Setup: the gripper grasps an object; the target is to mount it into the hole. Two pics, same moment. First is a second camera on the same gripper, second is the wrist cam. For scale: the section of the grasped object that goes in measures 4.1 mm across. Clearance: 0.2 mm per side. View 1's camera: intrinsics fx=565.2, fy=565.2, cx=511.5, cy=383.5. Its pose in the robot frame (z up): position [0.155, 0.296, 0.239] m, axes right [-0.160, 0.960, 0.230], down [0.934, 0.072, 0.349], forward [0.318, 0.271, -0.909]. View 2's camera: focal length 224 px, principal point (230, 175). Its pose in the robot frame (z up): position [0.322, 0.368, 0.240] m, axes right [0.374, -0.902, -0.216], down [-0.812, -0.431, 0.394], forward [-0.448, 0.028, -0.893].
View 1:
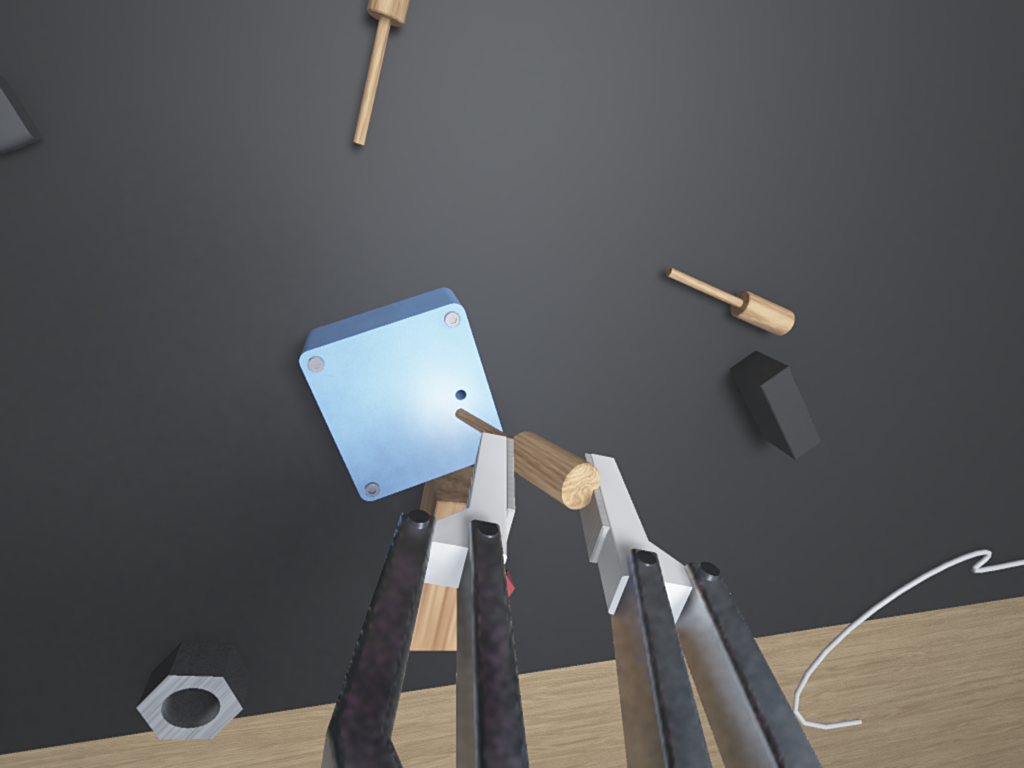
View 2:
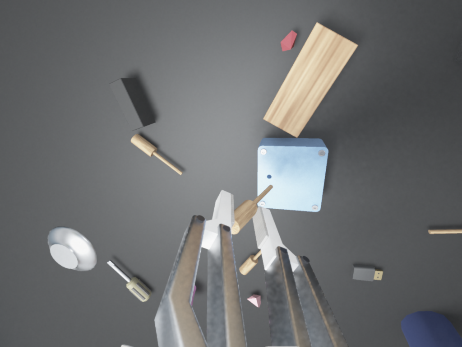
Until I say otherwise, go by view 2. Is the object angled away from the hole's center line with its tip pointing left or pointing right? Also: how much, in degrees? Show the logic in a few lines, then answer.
Tip at (271, 186)
50 mm back along its center line: (245, 211)
If it were straight, that would be at (267, 216)
The difference has a component of 22.7 px left
At about 1.36 px/mm, that's 22.7 / 1.36 = 16.7 mm
Its rear end leans asin(16.7 / 50) = 20° that way, so its tip points right
Answer: right, 20°

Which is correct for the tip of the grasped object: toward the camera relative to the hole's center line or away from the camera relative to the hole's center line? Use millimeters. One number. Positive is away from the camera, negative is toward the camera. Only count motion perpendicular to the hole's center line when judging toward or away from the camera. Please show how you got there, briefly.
View 2: tip at (271, 186), hole at (269, 176)
View 1: tip at (460, 413), hole at (460, 395)
Let g be the gap along the axis, d the offset away from view 2's camera, and s the offset to the right in view 2
s ≈ 3.0 mm
In view 2 it looks 8.8 mm out along the axis: 0.4 g + 0.91 d - 0.01 s = 8.8
In view 1 it looks 6.1 mm out along the axis: 0.4 g - 0.91 d - 0.13 s = 6.1
Solving: g = 19.2 mm, d = 1.3 mm
Answer: 1.3

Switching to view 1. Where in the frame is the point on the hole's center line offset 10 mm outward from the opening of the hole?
(464, 404)

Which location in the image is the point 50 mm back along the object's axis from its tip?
(537, 460)

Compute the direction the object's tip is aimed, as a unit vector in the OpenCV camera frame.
[-0.53, -0.23, 0.81]

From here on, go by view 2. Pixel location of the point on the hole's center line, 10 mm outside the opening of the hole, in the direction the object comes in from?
(268, 180)

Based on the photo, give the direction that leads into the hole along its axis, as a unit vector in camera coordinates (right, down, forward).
[0.22, -0.39, 0.89]

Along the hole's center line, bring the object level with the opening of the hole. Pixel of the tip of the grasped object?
(272, 178)

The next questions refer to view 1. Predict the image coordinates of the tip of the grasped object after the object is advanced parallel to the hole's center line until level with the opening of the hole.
(452, 394)

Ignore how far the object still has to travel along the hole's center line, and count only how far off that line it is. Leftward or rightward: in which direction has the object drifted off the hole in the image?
Leftward

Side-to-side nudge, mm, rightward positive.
2.9 mm
